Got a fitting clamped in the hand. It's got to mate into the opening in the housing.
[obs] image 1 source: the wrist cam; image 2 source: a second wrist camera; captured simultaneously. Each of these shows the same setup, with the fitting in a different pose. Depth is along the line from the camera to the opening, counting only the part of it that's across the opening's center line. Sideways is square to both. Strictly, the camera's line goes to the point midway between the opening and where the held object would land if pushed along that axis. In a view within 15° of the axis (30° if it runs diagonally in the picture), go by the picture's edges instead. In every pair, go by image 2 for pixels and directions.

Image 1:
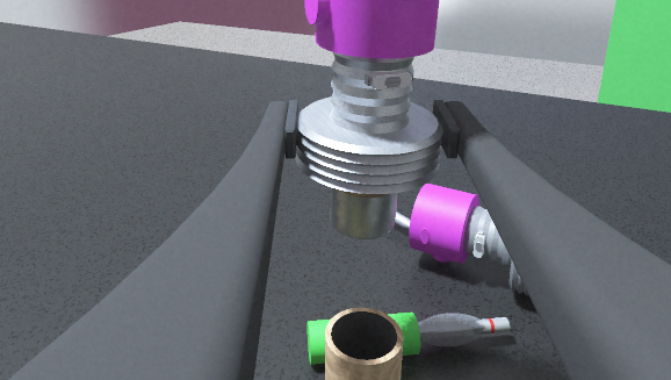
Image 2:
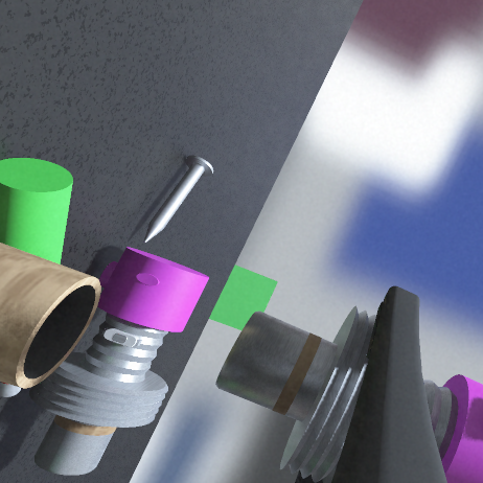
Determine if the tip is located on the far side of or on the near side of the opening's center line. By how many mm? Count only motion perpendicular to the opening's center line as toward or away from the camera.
7.7 mm to the far side
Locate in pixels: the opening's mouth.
(62, 330)
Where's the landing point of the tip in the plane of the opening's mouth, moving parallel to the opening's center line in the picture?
(101, 298)

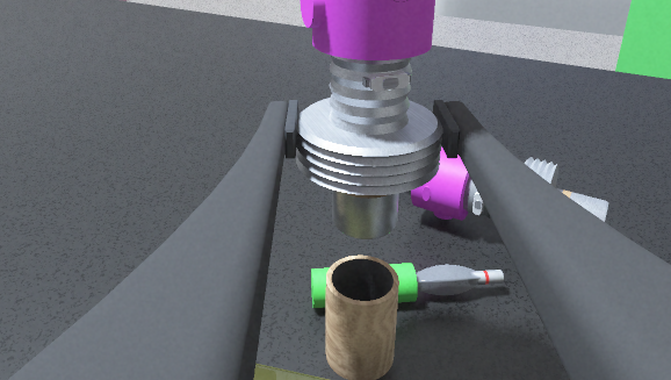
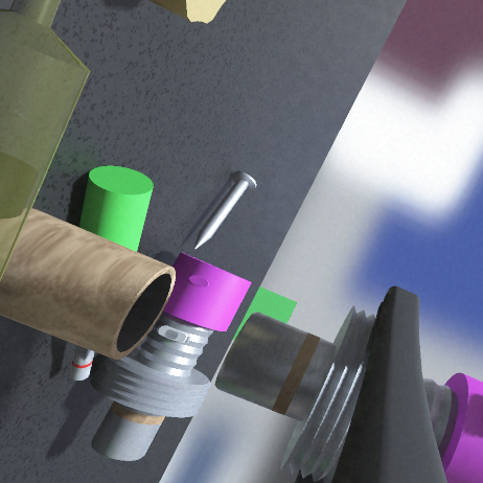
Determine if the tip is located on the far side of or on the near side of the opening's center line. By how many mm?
0.0 mm
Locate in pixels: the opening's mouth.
(145, 311)
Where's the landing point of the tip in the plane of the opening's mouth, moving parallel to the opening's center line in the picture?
(145, 311)

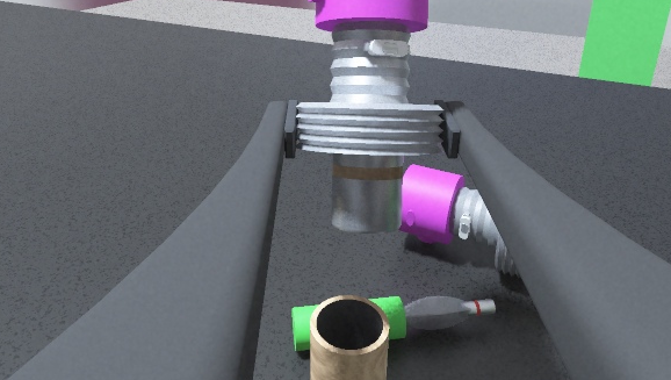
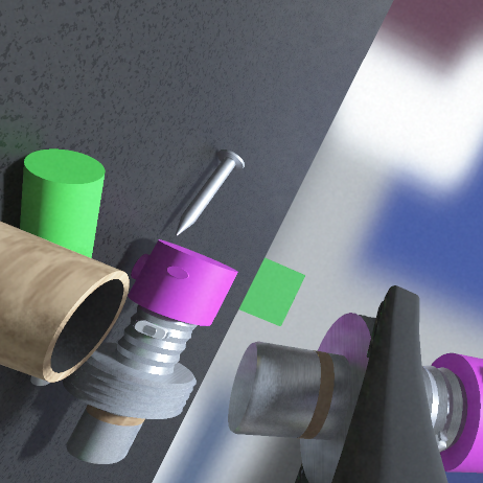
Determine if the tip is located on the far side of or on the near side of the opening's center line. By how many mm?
4.8 mm to the far side
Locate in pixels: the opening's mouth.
(90, 324)
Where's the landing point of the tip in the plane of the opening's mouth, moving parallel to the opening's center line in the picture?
(98, 330)

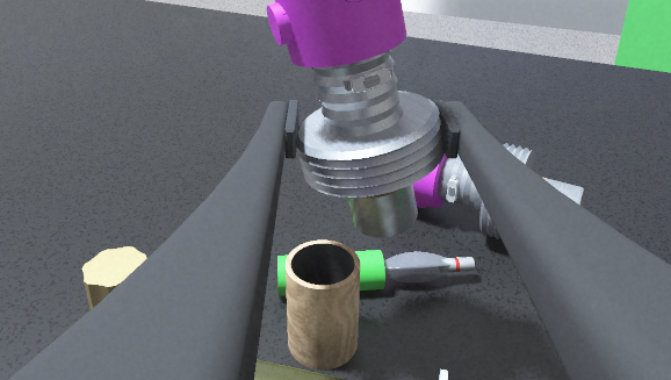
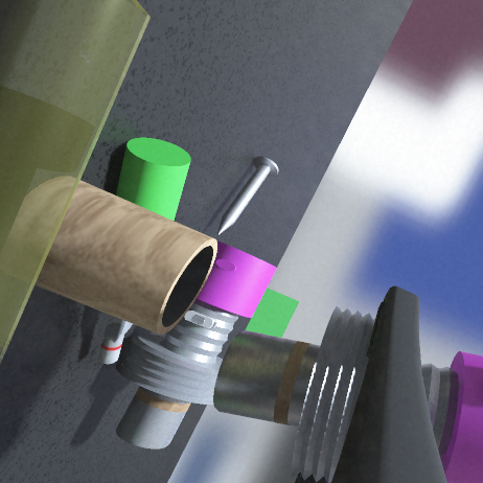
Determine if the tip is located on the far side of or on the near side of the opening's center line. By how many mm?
11.5 mm to the far side
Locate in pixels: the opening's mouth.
(189, 285)
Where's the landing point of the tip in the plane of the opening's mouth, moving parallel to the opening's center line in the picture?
(170, 345)
